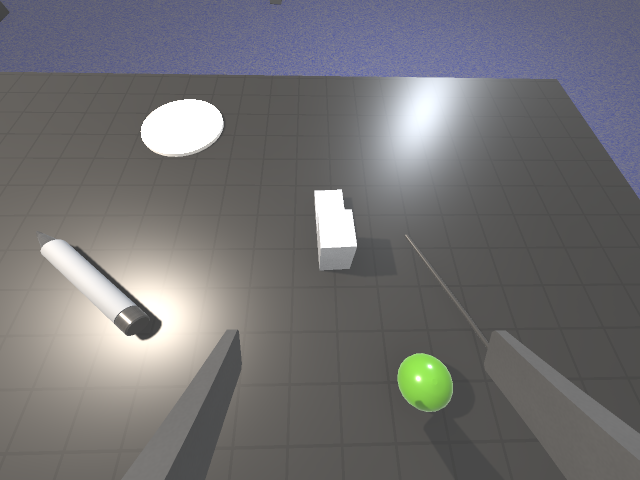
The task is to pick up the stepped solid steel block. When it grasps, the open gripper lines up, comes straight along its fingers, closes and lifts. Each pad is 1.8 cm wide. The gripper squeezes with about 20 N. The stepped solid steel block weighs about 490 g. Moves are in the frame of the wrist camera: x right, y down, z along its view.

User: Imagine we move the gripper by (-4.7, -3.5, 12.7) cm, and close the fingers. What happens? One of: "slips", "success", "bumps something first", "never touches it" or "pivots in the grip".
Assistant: bumps something first
